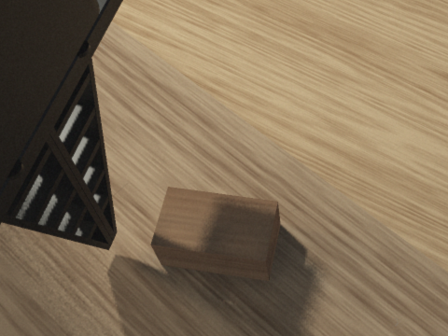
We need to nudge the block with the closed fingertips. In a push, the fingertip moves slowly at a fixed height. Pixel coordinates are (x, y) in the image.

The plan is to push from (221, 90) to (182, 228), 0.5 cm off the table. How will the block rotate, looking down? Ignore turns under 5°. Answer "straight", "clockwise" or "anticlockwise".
anticlockwise
